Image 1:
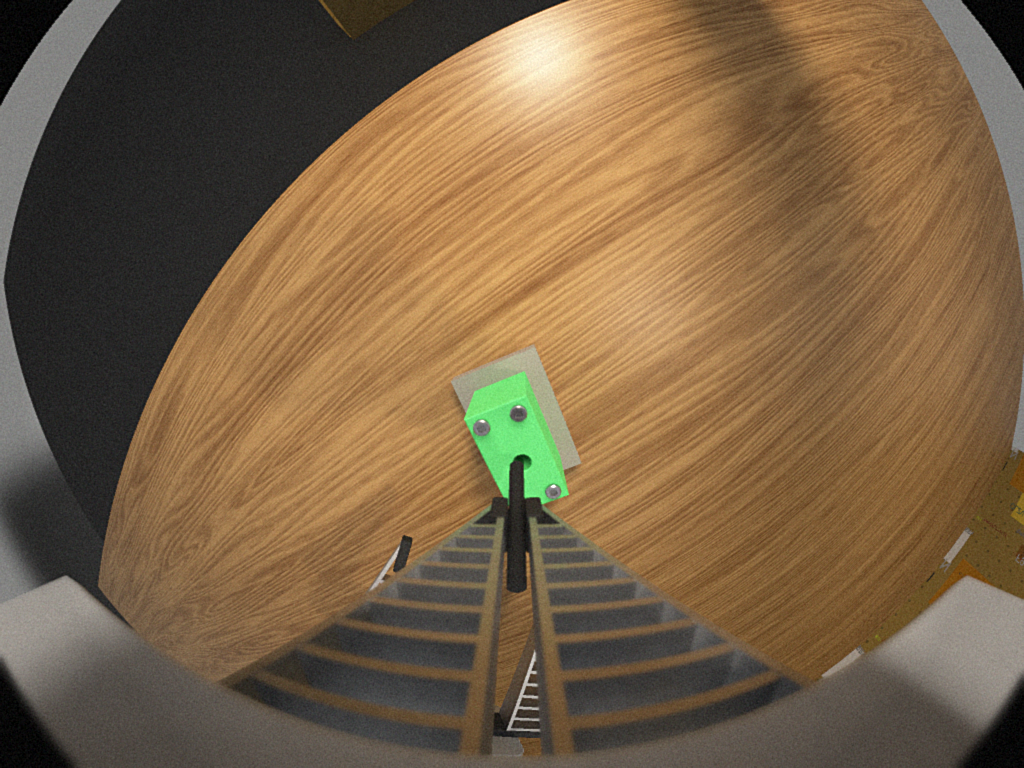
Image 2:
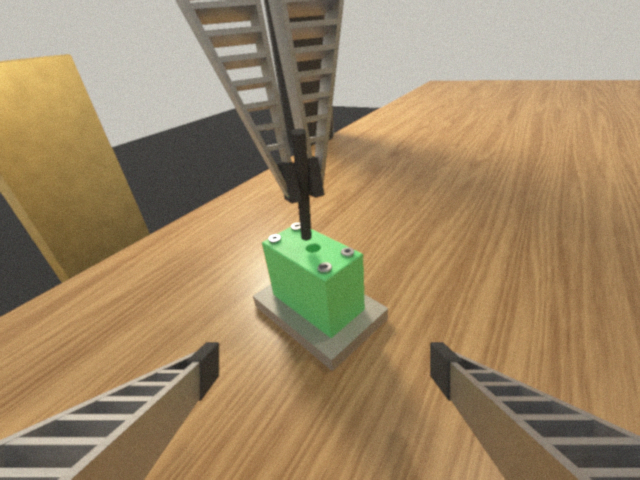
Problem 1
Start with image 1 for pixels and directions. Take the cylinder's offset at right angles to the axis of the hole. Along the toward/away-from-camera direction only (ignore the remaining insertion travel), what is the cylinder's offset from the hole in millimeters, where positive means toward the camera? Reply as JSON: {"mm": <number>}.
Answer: {"mm": 1.9}

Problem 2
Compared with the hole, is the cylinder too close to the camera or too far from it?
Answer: Too close

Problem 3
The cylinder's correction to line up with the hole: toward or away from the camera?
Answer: Away

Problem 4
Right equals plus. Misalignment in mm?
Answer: -2.3 mm

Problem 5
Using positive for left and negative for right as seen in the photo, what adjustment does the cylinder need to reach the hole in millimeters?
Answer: -2.3 mm

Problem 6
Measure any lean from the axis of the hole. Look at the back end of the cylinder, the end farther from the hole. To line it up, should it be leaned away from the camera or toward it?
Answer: Toward it

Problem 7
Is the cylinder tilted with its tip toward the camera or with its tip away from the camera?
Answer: It's tilted 9° with its tip toward the camera.

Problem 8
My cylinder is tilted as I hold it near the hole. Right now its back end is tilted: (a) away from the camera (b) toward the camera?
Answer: a
